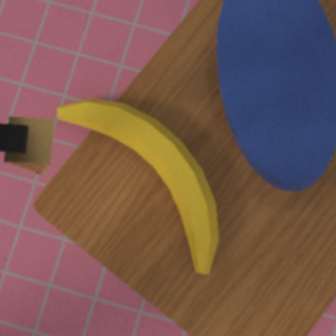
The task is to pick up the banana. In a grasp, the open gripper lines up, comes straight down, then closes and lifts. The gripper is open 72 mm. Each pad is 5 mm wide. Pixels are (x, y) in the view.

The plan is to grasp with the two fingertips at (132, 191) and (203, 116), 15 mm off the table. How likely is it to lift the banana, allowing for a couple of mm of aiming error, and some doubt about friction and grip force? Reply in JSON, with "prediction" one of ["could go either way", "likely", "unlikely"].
{"prediction": "could go either way"}
